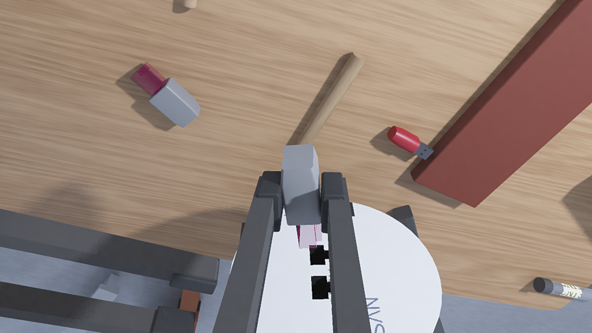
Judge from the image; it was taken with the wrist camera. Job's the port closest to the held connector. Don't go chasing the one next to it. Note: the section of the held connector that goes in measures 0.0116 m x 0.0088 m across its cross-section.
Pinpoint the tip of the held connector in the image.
(308, 237)
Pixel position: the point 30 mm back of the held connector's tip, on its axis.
(300, 179)
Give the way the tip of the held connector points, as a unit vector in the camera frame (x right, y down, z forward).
[0.10, 0.78, 0.62]
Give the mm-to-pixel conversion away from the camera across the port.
1.9
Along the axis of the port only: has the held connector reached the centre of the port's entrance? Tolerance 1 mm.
no
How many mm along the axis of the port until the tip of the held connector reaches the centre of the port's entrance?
33.1 mm
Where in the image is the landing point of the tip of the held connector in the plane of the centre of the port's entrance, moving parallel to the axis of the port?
(307, 287)
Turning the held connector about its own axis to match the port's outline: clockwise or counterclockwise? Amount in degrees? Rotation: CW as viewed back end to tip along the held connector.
counterclockwise, 3°
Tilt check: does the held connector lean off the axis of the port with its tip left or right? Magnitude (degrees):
right, 5°
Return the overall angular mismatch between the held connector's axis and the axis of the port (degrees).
5°
